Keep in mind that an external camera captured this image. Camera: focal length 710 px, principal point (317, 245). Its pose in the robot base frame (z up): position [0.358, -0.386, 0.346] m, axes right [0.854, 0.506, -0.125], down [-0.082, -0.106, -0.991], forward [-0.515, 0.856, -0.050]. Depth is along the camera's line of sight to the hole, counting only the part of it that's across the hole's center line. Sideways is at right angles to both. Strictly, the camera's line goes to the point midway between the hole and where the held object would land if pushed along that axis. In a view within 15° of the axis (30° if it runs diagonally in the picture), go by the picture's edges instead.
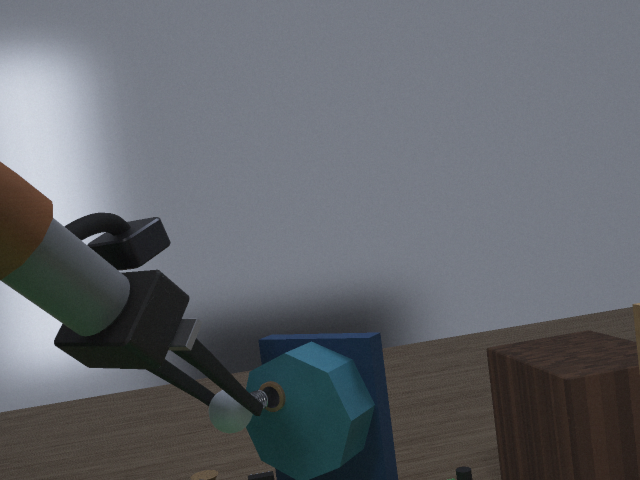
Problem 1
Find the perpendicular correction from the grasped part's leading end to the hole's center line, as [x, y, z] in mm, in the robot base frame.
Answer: [4.3, 0.0, -0.1]
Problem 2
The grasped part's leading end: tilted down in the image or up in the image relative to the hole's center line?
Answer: down
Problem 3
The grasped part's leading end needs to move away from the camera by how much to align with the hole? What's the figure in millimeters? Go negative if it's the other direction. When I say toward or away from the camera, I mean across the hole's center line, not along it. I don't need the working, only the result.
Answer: -3.9
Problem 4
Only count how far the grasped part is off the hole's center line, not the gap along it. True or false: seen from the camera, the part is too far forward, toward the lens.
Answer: False
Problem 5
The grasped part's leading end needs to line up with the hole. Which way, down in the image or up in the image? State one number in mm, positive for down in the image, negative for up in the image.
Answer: 1.8
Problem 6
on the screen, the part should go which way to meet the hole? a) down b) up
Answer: a
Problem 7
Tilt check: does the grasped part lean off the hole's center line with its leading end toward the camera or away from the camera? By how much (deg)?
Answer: toward, 1.3 deg
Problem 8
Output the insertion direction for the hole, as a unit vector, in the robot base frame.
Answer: [0.00, 1.00, 0.00]
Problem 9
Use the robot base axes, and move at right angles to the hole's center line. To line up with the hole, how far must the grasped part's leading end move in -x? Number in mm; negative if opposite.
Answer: -4.3
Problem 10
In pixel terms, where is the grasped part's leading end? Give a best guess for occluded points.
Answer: (260, 399)
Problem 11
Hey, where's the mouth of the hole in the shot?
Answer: (270, 397)
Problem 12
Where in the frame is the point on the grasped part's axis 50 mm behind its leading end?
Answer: (220, 414)
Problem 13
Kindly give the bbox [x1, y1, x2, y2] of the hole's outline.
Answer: [261, 386, 279, 408]
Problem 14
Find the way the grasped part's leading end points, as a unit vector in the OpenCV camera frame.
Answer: [0.56, -0.04, 0.83]
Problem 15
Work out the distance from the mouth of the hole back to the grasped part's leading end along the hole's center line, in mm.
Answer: 7.9 mm
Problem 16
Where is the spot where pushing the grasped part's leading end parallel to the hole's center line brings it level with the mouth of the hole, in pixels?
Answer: (266, 397)
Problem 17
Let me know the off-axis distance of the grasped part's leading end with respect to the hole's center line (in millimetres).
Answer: 4.3 mm
